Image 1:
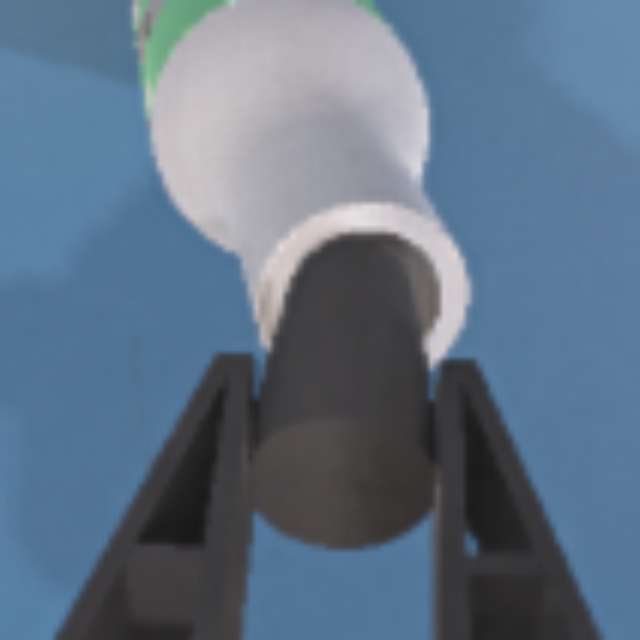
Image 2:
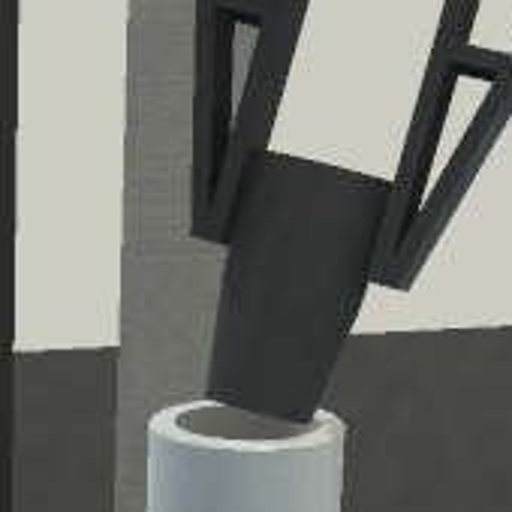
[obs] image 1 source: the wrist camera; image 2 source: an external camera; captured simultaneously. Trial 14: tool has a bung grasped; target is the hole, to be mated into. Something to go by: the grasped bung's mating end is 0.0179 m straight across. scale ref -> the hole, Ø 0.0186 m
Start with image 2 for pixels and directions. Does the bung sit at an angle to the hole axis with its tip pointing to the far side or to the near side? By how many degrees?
12° to the near side
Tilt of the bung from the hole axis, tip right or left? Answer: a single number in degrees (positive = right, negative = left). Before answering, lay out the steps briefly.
Tip at (257, 411)
30 mm back along its center line: (323, 177)
If it were straight, that would be at (267, 174)
The difference has a component of 56.6 px right
At about 8.17 px/mm, that's 56.6 / 8.17 = 6.9 mm
Its back end leans asin(6.9 / 30) = 13° that way, so its tip points left
Answer: -13
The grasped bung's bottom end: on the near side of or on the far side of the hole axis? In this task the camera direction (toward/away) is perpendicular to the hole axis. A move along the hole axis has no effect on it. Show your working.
Image 2: tip at (257, 411), hole at (246, 421)
Image 1: tip at (351, 288), hole at (363, 303)
Let g be the gap along the axis, d the offset away from image 2's camera, and s the offset to the right in image 2
s ≈ 1.2 mm
In image 2 it looks 1.4 mm out along the axis: 0.97 g + 0.25 d = 1.4
In image 1 it looks -2.0 mm out along the axis: 0.46 g + 0.88 d - 0.16 s = -2.0
Solving: g = 2.3 mm, d = -3.2 mm
Answer: Near side
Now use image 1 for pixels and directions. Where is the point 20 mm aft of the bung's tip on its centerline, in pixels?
(345, 408)
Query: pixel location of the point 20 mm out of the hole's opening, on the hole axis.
(396, 383)
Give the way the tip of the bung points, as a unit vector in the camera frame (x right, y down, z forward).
[0.03, -0.56, 0.83]
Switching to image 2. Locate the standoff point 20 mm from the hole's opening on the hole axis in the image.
(253, 267)
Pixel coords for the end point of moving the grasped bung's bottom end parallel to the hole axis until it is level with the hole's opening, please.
(256, 428)
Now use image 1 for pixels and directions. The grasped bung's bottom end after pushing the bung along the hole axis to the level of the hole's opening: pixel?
(348, 280)
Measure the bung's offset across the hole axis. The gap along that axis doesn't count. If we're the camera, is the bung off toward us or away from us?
toward us
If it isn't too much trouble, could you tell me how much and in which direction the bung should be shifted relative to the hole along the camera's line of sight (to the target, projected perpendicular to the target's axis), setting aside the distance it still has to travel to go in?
3.4 mm away from the camera
